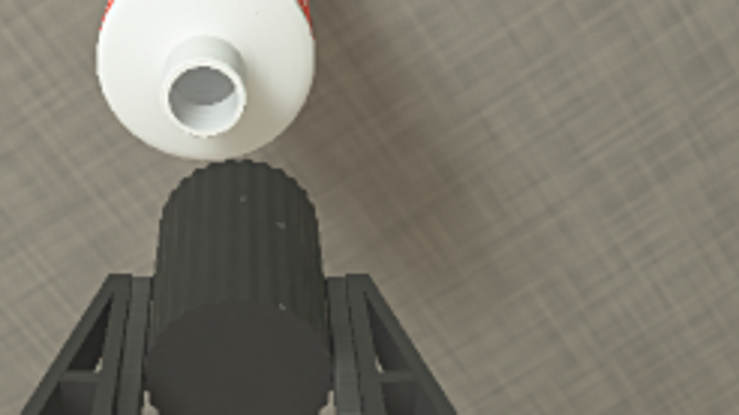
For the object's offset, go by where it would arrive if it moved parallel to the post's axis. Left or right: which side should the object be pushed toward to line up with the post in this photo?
left
